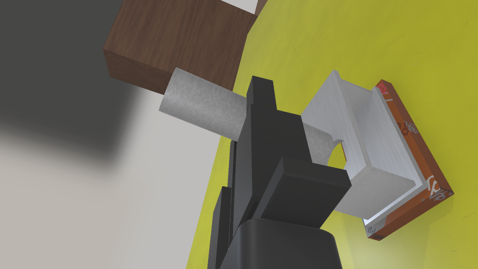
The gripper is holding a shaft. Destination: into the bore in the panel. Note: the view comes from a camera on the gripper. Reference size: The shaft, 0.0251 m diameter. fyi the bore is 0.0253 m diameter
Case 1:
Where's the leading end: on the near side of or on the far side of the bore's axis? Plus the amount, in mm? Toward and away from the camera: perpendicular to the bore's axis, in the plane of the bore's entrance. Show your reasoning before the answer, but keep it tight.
Leading end at [320, 152], bore at [334, 159]
Gap along the axis ≈ 6.8 mm
Pushed straight in, it lands at [329, 155]
Its miss has a component of 5.5 px to the far side
Scale that way ≈ 0.88 px/mm
Offset = 5.5 / 0.88 = 6.2 mm
Final answer: 6.2 mm to the far side
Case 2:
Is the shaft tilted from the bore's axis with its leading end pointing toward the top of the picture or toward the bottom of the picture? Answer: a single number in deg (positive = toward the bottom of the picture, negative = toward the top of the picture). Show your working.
Leading end at [320, 152]
50 mm back along its center line: [246, 121]
If it were straight, that would be at [244, 127]
The difference has a component of 5.8 px toward the top of the picture
At about 1.75 px/mm, that's 5.8 / 1.75 = 3.3 mm
Its back end leans asin(3.3 / 50) = 4° that way, so its leading end points toward the bottom of the picture
Final answer: 4
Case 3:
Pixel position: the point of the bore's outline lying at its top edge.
[340, 139]
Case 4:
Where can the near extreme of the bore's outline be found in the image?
[345, 163]
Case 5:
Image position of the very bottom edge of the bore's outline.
[327, 179]
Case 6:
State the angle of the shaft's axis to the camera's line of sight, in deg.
61
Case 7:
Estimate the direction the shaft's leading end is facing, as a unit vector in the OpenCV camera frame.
[0.90, 0.36, 0.23]
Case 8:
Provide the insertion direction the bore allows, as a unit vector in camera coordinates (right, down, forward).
[0.93, 0.30, 0.22]
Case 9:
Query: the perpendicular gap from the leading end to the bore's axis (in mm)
6.4
